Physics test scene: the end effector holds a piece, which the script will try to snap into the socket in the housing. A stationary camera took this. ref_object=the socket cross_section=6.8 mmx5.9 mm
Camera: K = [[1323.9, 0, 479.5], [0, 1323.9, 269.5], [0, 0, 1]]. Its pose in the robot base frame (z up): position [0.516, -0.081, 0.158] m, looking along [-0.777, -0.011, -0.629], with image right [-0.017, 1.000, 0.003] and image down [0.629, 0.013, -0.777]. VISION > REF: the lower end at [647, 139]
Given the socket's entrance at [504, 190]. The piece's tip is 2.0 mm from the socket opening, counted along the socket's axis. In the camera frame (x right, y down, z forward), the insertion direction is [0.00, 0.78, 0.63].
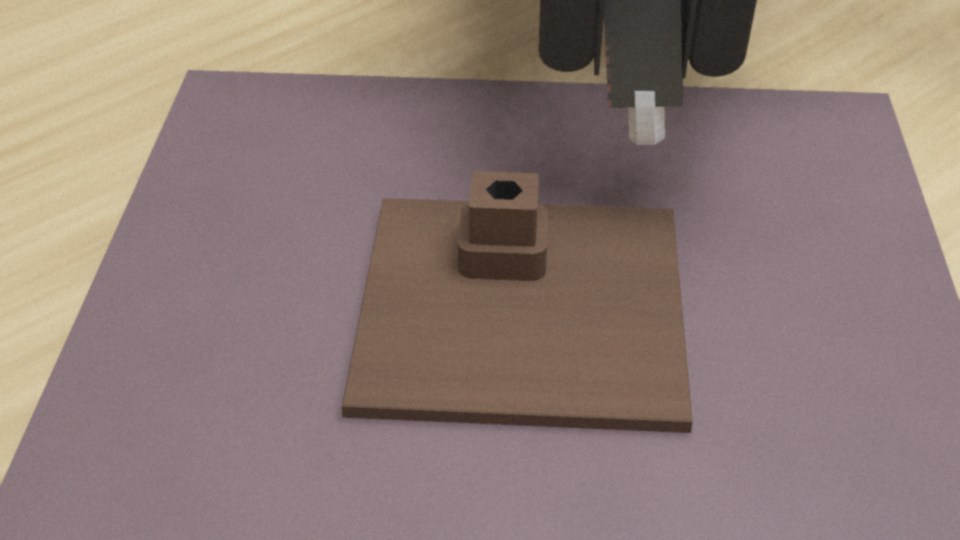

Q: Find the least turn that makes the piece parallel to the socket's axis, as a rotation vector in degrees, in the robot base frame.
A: [-5, 12, 0]

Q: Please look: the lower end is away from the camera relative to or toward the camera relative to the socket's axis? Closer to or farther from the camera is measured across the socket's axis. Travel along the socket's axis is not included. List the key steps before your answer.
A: Lower end at [647, 139], socket at [504, 190]
Gap along the axis ≈ 2.0 mm
Pushed straight in, it lands at [646, 148]
Its miss has a component of 49.4 px away from the camera
Scale that way ≈ 3.13 px/mm
Offset = 49.4 / 3.13 = 15.8 mm
=> Away

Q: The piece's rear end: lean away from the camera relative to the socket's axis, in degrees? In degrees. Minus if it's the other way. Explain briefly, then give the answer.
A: If it were straight, the piece would be seen about 57° from end-on
It's seen about 68° from end-on
Its rear end leans 68 - 57 = 11° away from the camera, so its lower end points toward the camera
=> 11

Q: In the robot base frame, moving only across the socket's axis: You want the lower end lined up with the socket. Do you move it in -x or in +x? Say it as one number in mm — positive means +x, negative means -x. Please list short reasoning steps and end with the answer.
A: Move right ≈ -25.2 mm, along [0.07, 1.00, 0.00]
Move away from the camera ≈ -15.8 mm, along [-1.00, 0.07, 0.00]
x: -25.2 × 0.07 + -15.8 × -1.0 = 14.0 mm
=> 14.0

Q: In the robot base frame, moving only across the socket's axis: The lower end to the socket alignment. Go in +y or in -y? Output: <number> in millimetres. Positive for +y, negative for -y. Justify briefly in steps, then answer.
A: Move right ≈ -25.2 mm, along [0.07, 1.00, 0.00]
Move away from the camera ≈ -15.8 mm, along [-1.00, 0.07, 0.00]
y: -25.2 × 1.0 + -15.8 × 0.07 = -26.3 mm
=> -26.3

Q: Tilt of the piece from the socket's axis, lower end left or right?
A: Right

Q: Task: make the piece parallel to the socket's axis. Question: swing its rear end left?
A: No

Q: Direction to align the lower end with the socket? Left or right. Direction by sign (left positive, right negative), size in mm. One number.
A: 25.2

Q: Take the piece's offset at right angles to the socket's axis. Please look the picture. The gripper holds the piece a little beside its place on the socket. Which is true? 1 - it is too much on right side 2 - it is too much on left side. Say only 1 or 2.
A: 1

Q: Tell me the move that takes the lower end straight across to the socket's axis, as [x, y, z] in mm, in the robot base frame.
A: [13.9, -26.2, 0.0]

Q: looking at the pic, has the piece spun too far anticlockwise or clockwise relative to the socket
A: clockwise

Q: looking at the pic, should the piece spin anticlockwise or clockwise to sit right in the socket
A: anticlockwise

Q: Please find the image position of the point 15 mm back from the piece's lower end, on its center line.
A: [644, 61]

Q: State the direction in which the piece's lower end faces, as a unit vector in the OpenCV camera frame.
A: [0.09, 0.89, 0.46]

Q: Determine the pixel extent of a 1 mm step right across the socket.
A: 5.6

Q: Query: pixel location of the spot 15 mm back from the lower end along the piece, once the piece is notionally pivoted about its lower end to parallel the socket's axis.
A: [654, 67]
